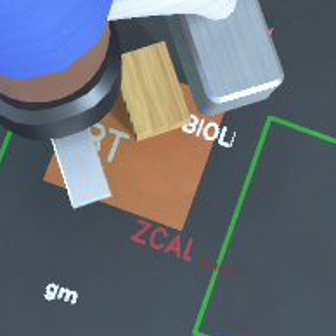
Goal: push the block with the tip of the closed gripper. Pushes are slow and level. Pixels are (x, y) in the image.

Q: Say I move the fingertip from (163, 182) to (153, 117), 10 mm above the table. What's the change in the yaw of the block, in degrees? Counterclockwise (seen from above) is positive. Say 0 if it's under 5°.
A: 0
